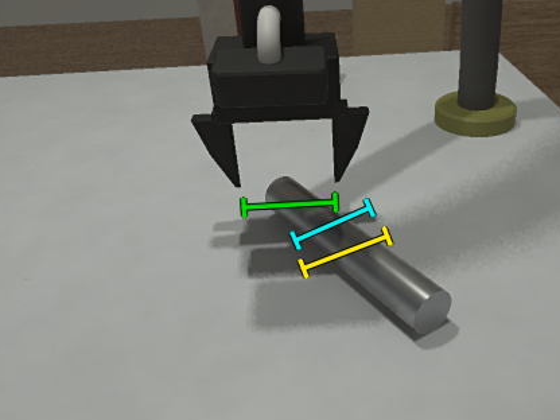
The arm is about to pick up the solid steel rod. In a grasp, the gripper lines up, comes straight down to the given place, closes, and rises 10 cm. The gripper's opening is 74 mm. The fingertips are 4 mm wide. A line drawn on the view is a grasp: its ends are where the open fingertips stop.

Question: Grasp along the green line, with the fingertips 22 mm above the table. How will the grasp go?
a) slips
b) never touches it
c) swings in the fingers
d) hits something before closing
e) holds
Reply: a
